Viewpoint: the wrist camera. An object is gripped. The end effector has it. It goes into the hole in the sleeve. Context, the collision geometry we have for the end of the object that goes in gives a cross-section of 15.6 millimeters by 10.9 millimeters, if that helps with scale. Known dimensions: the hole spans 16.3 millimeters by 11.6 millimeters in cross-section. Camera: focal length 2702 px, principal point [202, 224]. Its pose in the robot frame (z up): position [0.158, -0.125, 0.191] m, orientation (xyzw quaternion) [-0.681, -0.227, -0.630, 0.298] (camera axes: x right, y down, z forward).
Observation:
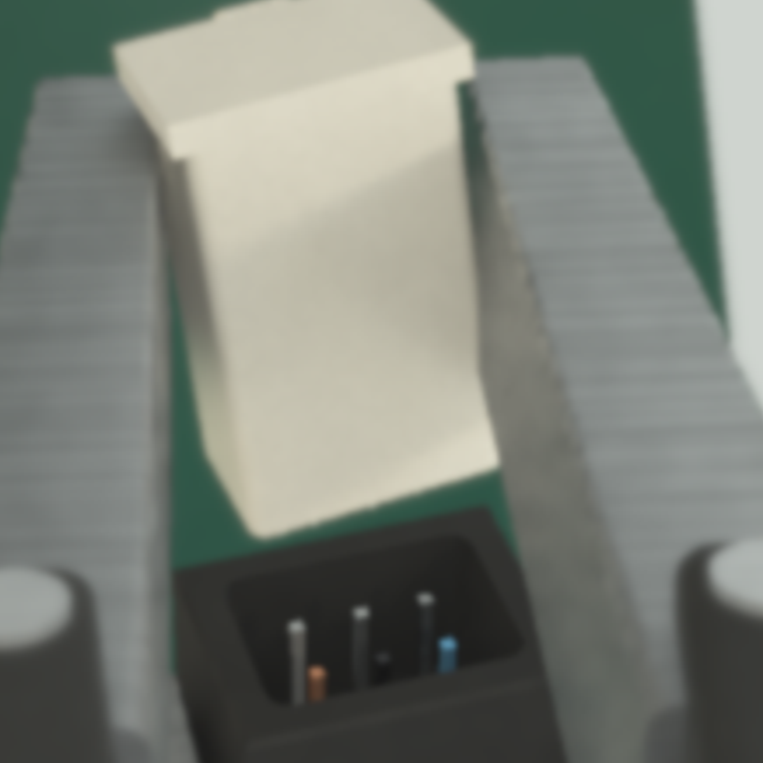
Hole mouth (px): [372, 617]
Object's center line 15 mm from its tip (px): [318, 242]
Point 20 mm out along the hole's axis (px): [374, 357]
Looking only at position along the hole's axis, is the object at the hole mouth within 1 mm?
No
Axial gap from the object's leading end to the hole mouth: 10 mm
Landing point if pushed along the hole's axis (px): [351, 585]
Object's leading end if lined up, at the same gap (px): [373, 489]
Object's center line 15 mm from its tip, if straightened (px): [352, 254]
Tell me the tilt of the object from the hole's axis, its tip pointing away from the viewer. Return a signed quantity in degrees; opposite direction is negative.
-5
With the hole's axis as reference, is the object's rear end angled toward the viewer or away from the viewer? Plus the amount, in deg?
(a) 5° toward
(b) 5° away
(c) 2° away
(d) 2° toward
b
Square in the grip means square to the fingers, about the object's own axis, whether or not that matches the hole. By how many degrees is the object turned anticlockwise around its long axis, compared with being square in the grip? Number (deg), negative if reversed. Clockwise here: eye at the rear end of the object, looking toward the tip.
16
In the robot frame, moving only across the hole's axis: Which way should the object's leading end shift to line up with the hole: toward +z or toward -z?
+z
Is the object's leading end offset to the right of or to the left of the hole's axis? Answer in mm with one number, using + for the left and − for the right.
1
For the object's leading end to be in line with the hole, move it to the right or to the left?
Right
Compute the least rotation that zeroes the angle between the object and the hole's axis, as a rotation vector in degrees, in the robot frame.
[2, 7, 6]
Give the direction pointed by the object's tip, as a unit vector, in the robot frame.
[0.95, -0.30, 0.04]
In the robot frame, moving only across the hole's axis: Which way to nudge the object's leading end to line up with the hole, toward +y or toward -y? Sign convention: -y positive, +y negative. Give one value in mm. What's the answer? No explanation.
3
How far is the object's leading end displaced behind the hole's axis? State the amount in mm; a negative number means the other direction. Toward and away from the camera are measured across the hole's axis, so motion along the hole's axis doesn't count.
3
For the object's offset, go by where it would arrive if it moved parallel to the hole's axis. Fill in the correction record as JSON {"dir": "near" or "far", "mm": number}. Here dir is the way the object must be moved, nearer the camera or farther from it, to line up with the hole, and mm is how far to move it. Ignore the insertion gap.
{"dir": "near", "mm": 3}
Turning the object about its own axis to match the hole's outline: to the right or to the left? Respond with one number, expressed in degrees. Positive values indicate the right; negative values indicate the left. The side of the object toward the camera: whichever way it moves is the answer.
-1
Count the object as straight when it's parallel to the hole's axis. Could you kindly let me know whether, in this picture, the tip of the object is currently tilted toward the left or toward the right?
The tip is tilted toward the right.
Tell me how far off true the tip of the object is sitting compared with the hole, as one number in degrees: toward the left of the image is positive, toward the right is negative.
-8°
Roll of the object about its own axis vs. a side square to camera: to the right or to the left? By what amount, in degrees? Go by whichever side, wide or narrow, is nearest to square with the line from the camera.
14° right
